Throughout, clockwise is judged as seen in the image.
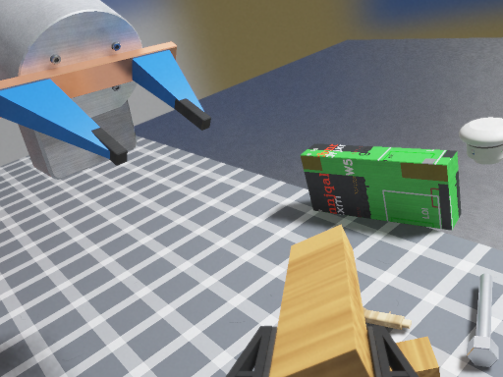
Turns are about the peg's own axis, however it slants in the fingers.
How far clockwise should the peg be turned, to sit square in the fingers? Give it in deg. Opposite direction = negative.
24

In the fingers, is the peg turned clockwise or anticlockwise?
Anticlockwise
